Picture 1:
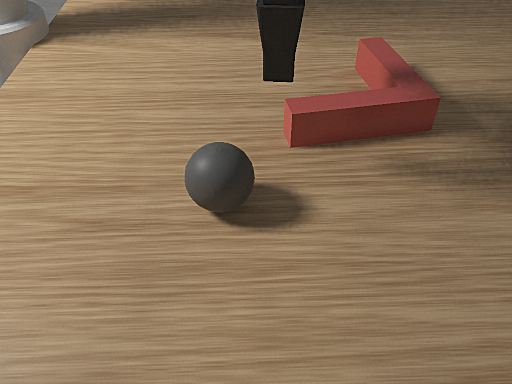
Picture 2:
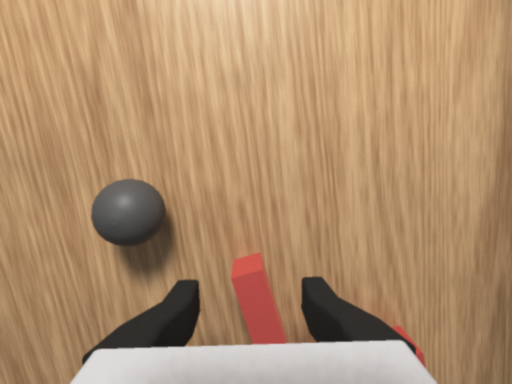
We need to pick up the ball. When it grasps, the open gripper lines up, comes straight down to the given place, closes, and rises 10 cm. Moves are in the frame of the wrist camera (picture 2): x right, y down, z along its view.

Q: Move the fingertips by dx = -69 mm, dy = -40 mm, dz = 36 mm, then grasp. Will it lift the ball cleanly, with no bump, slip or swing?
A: Yes.

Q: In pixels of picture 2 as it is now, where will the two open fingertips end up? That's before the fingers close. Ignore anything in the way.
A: (93, 203) and (173, 202)

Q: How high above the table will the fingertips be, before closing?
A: 16 mm
